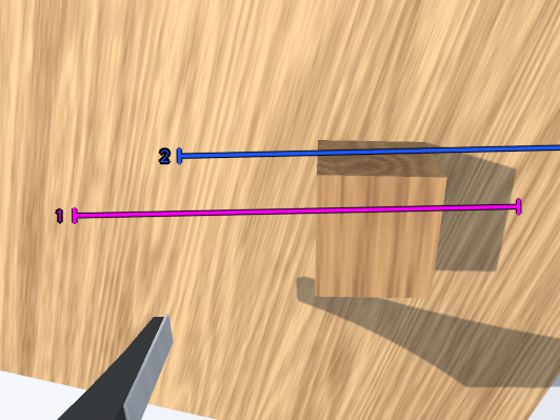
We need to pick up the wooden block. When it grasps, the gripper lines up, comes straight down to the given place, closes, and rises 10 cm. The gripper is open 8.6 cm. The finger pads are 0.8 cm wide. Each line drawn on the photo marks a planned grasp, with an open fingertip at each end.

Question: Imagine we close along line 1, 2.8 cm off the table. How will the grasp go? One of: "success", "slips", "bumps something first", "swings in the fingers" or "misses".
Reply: misses
